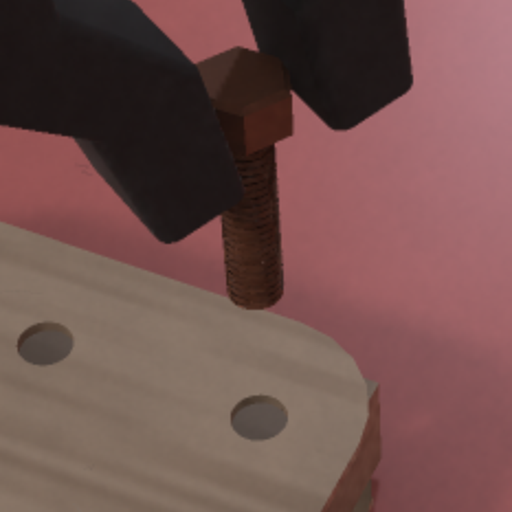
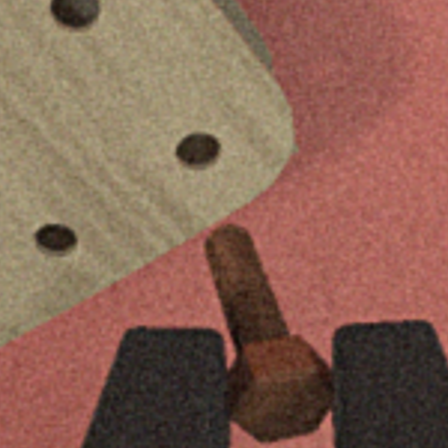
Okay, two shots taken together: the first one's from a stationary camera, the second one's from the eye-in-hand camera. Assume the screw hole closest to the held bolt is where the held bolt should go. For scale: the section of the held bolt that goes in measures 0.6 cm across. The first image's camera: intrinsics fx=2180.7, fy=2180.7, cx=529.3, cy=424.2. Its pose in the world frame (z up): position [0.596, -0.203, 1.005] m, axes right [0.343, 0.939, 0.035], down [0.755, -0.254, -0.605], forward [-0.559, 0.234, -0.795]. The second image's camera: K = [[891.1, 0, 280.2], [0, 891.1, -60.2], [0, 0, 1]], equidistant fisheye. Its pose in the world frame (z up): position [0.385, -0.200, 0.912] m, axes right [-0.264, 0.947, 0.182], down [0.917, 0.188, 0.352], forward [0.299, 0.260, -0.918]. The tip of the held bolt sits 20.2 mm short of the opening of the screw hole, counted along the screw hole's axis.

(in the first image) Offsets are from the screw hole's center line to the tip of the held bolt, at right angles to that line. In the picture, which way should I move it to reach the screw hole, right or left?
left
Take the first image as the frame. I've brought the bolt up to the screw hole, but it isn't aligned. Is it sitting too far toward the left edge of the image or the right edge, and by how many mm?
The right edge, 1.0 mm
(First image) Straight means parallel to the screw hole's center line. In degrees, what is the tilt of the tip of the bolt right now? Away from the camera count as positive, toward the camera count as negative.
-6°
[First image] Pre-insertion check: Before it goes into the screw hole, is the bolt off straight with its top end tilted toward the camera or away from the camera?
Its top end is tilted 6° away from the camera.
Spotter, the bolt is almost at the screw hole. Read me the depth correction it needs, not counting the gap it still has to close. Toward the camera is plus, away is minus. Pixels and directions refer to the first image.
+0.9 mm
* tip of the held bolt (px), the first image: (255, 292)
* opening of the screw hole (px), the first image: (259, 417)
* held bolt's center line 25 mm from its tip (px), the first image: (242, 102)
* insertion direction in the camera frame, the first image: [-0.03, 0.61, 0.80]
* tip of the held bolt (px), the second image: (227, 243)
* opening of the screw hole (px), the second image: (198, 152)
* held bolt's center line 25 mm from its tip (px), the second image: (279, 388)
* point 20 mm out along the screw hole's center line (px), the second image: (216, 245)
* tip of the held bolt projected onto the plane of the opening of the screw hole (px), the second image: (208, 149)
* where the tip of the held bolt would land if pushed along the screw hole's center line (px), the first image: (267, 410)
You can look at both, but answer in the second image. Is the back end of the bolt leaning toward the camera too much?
Yes
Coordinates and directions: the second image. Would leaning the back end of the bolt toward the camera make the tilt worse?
Yes
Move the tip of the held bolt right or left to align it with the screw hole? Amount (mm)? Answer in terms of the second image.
left, 1.3 mm
